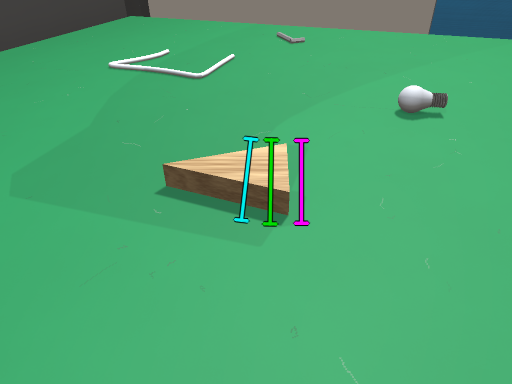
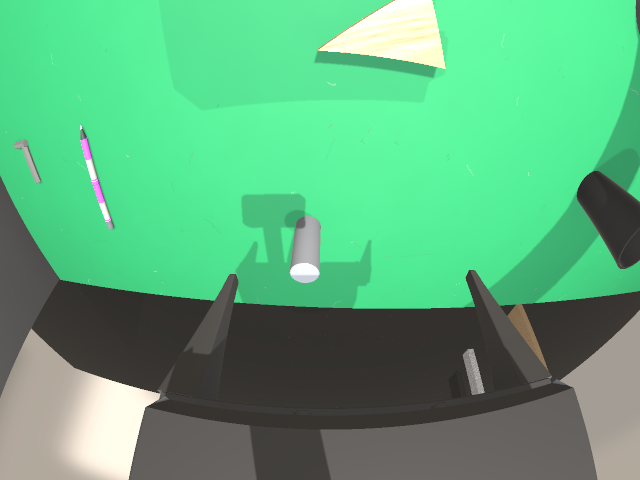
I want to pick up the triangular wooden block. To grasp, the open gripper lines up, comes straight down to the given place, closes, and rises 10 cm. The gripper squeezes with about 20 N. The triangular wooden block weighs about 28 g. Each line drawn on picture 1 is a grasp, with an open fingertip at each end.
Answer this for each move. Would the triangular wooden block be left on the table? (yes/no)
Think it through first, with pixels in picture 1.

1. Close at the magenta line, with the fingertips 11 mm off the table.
Open fingertips: (301, 223) and (301, 140)
Way in: clear.
Between the pads: nothing. They close 4 mm to the side of it.
Answer: yes
